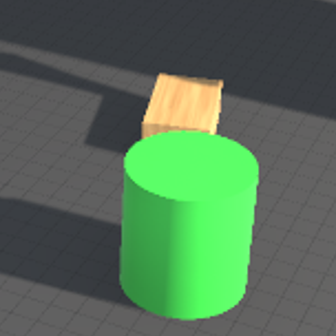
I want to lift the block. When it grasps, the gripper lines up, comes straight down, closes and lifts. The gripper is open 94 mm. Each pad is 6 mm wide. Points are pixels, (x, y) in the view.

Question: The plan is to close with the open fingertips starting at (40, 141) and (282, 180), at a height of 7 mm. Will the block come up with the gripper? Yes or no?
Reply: No
